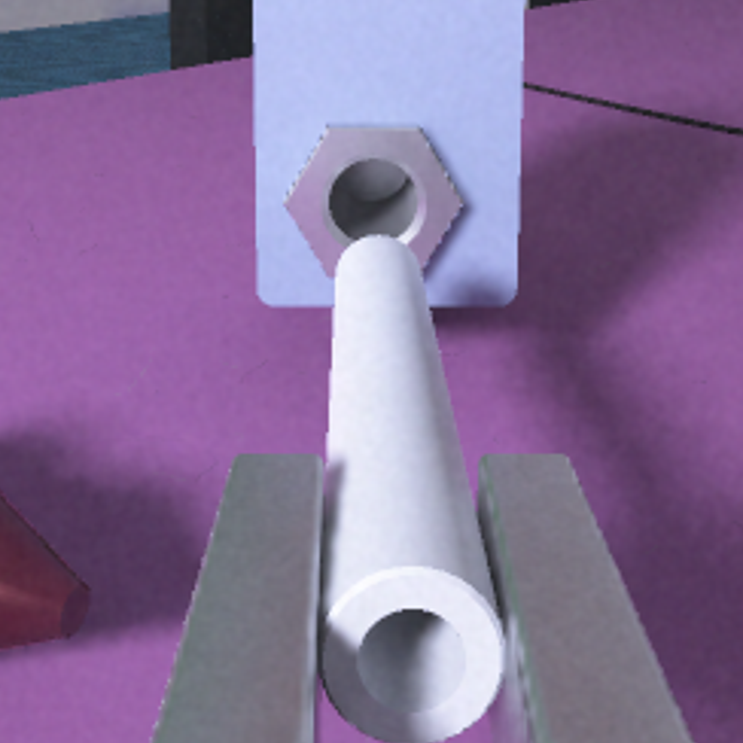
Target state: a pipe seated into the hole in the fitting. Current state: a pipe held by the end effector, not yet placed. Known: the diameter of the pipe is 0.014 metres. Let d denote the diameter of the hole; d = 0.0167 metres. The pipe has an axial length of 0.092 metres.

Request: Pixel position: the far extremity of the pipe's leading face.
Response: [381, 319]
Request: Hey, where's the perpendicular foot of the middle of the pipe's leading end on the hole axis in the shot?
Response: [377, 251]
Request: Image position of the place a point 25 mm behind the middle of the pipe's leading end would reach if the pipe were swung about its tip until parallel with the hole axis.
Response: [383, 347]
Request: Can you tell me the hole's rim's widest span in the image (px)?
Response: 90
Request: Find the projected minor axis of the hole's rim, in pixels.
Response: 86
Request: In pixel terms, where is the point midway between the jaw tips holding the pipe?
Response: [399, 542]
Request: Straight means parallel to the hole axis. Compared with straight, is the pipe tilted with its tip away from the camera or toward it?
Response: It's tilted with its tip away from the camera.
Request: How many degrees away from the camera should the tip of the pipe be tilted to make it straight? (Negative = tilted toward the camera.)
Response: -4.7°
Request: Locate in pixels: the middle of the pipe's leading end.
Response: [378, 277]
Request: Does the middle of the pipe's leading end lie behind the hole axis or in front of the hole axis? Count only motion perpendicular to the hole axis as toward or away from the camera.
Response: Behind
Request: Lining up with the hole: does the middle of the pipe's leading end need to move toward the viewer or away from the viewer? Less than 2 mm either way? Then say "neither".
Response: Toward
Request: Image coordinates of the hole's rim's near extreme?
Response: [370, 161]
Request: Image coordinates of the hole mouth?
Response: [373, 204]
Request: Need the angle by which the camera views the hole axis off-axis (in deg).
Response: 18.3
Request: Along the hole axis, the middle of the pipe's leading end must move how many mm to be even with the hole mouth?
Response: 24.2 mm
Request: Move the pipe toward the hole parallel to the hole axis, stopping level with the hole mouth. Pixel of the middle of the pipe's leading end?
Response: [375, 227]
